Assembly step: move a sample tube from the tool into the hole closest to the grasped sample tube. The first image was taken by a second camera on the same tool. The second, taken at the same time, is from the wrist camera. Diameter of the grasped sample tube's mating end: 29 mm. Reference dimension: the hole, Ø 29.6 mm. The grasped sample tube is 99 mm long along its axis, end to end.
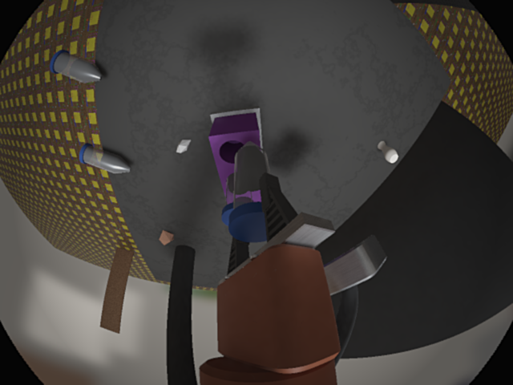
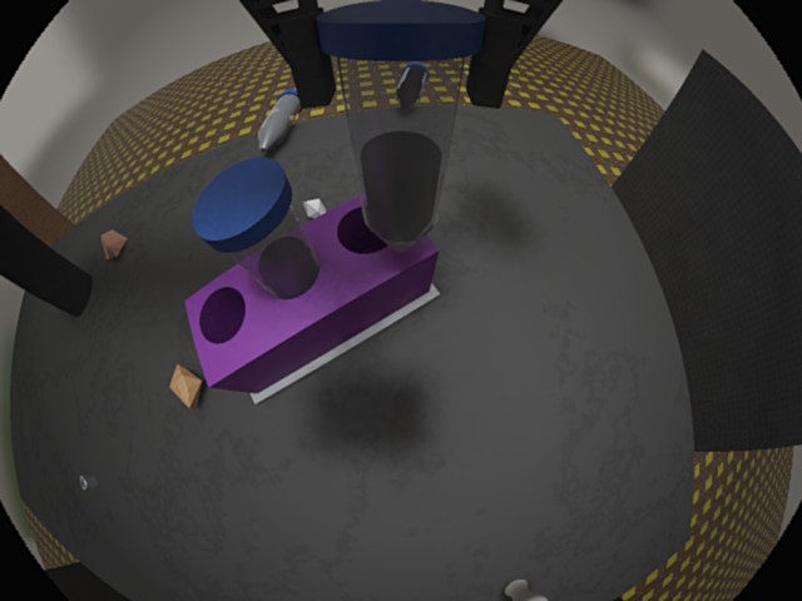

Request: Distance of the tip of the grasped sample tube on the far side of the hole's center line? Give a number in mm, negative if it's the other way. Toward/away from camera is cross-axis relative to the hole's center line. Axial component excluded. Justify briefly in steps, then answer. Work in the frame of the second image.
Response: The second image: tip at (401, 246), hole at (366, 228)
The first image: tip at (249, 144), hole at (233, 152)
Let g be the gap along the axis, d the offset away from the second image's camera, and s the offset to the right in the second image
s ≈ 15.5 mm
In the second image it looks -10.9 mm out along the axis: 0.59 g + 0.8 d - 0.08 s = -10.9
In the first image it looks 16.4 mm across the axis (right is positive): -0.97 d + 0.24 s = 16.4
Solving: g = 1.4 mm, d = -13.1 mm
So: -13.1
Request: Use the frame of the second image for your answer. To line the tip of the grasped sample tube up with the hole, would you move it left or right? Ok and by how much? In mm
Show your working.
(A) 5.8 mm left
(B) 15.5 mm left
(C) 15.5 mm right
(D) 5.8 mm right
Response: Tip at (401, 246), hole at (366, 228)
Gap along the axis ≈ 1.3 mm
Pushed straight in, it lands at (401, 247)
Its miss has a component of 32.5 px right
Scale that way ≈ 2.1 px/mm
Offset = 32.5 / 2.1 = 15.5 mm
So: B
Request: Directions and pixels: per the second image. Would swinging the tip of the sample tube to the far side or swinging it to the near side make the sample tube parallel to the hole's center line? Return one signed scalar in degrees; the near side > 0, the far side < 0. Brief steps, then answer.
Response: Tip at (401, 246)
50 mm back along its center line: (401, 163)
If it were straight, that would be at (401, 163)
The difference has a component of 0.0 px to the far side
At about 2.03 px/mm, that's 0.0 / 2.03 = 0.0 mm
Its rear end leans asin(0.0 / 50) = 0° that way
So: 0
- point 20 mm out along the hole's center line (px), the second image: (361, 201)
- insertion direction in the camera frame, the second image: [0.00, 0.35, 0.94]
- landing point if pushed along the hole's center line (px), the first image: (249, 143)
